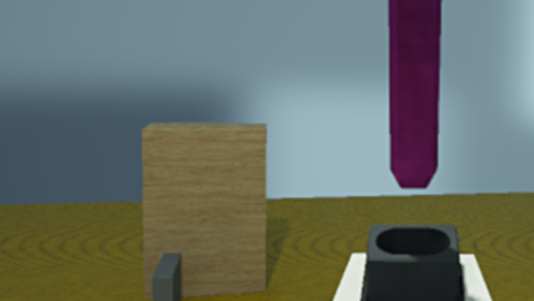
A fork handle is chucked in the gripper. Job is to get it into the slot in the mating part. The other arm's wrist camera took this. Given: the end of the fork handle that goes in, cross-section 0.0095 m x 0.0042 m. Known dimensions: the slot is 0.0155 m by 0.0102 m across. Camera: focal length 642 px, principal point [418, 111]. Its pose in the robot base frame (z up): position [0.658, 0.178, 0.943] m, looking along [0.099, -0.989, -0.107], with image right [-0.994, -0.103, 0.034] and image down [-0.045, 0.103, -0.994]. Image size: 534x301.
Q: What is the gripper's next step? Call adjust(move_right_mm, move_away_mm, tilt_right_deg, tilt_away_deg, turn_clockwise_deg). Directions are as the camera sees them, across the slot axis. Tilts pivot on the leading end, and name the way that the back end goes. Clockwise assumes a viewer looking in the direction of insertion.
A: adjust(0.0, 0.0, 0, 0, 0)
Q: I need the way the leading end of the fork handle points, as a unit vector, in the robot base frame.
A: [0.00, -0.26, -0.96]
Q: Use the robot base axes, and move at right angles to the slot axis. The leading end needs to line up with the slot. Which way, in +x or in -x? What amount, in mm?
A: 0.0 mm
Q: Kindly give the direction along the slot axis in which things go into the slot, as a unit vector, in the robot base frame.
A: [0.00, -0.26, -0.96]
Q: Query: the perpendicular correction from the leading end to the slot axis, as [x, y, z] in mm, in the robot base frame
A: [0.0, 0.0, 0.0]
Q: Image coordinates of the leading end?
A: [413, 186]
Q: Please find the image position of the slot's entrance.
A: [413, 240]
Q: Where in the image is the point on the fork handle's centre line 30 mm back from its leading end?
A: [414, 39]
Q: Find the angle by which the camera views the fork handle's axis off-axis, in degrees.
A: 62°
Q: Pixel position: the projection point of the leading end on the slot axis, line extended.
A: [413, 186]
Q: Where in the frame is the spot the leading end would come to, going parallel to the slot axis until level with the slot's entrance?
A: [413, 240]
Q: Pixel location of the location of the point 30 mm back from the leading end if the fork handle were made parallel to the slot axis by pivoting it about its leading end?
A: [414, 39]
